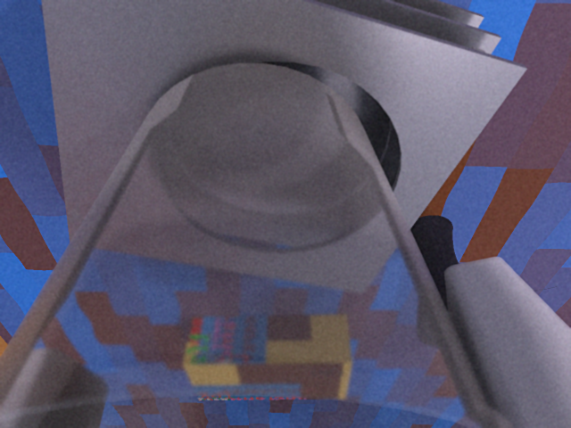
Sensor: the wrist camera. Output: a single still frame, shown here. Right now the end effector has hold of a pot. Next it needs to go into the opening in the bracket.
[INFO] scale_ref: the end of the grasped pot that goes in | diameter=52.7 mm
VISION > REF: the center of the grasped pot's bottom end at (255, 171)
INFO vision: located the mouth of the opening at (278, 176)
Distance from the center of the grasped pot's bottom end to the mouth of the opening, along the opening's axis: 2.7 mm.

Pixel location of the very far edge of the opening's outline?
(273, 252)

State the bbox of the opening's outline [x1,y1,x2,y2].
[156, 62, 400, 252]

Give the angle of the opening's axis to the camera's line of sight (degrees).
40 deg

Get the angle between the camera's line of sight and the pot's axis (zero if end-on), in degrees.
40 deg

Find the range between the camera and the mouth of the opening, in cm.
10.4 cm

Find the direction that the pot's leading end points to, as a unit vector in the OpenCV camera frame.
[-0.02, -0.71, 0.70]

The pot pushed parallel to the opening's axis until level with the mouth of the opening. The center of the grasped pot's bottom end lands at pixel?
(256, 163)

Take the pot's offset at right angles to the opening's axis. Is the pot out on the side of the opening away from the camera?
No
